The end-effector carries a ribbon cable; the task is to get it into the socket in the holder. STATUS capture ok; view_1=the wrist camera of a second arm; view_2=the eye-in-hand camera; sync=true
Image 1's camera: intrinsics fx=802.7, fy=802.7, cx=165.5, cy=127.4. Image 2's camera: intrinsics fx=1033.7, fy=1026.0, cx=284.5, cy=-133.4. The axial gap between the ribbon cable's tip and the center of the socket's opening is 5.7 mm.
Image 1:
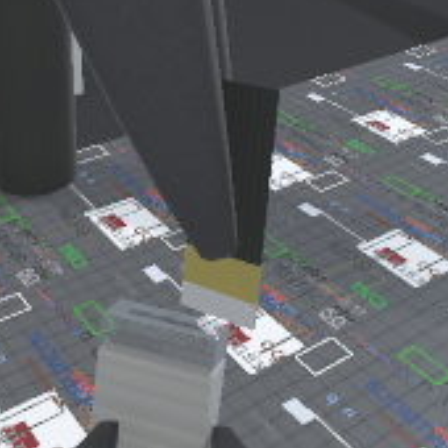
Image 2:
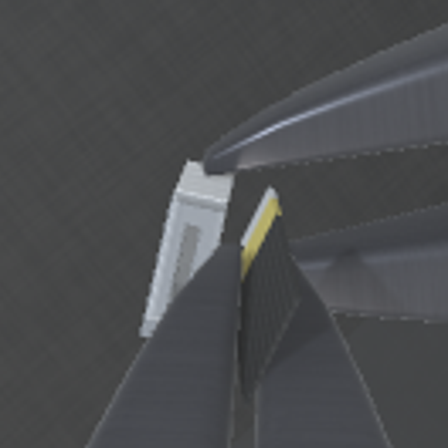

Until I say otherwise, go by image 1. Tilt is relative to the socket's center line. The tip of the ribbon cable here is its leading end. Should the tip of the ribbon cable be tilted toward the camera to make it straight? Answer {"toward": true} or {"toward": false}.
{"toward": true}
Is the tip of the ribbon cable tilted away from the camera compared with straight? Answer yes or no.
yes
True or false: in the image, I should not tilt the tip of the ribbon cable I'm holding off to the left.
False
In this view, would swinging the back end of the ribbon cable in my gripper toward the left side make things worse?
Yes
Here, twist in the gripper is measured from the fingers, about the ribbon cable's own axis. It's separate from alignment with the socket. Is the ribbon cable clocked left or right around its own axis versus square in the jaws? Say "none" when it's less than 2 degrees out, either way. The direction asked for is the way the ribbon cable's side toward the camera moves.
Left
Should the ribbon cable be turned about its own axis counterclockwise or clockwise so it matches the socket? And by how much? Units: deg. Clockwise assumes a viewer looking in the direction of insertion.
14 degrees counterclockwise
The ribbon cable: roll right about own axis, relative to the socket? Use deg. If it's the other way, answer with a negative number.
-14
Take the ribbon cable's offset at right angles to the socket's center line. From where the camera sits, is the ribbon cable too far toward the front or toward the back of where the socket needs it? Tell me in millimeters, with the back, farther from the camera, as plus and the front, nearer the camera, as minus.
-10.4 mm
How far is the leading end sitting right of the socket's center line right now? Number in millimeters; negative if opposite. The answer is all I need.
+7.8
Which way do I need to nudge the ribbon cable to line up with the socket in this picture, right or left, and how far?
Left, 7.8 mm
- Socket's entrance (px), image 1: x=166, y=319
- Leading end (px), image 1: x=217, y=315
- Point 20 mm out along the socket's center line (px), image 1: x=181, y=200
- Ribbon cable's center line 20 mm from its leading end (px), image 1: x=228, y=188
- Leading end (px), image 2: x=251, y=229
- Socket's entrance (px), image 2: x=182, y=274
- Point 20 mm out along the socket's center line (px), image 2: x=164, y=333
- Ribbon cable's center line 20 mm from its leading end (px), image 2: x=261, y=289
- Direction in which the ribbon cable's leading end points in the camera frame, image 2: [-0.09, 0.00, 1.00]
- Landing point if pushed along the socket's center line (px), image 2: x=253, y=216
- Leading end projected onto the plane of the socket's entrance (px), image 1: x=212, y=351
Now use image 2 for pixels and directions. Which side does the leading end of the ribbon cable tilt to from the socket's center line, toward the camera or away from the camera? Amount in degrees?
0 degrees
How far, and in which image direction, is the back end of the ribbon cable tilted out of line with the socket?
6° to the right
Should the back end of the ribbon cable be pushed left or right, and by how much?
Left, 6°
